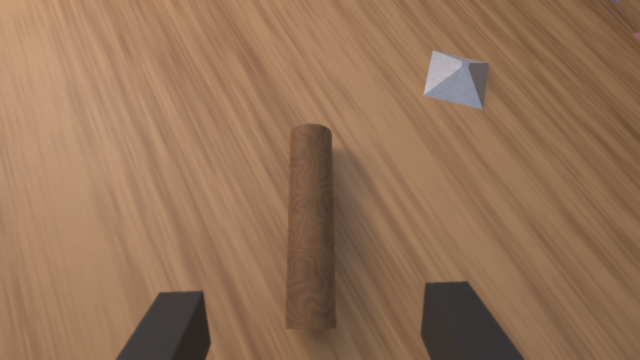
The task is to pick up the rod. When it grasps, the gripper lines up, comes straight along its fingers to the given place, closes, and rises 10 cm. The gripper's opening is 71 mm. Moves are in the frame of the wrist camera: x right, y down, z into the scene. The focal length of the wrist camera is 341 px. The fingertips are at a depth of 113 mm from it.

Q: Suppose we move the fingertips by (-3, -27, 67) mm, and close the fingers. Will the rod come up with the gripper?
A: Yes
